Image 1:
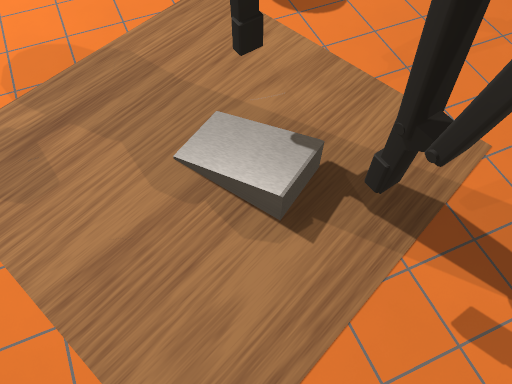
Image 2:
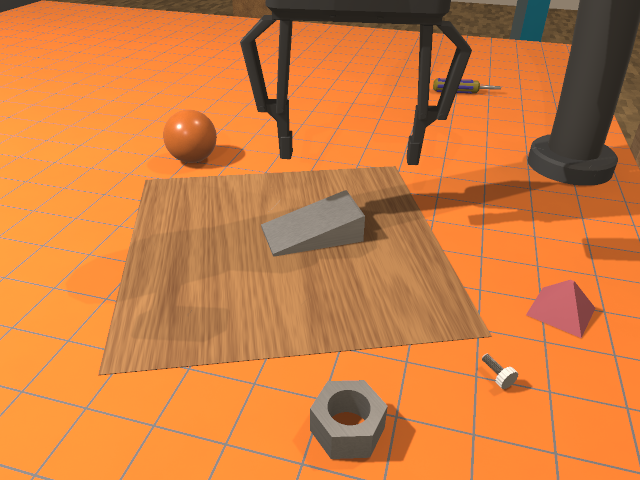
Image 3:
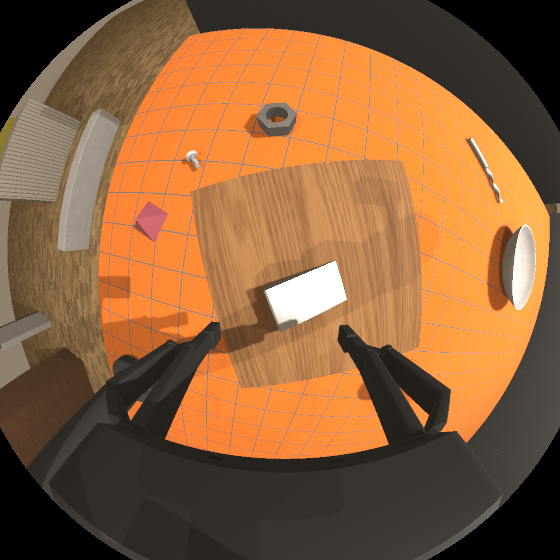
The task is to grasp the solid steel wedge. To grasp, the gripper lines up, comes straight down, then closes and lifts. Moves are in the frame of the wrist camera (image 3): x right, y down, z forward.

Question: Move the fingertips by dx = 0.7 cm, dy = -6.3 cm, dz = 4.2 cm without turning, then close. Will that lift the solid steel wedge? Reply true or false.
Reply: false
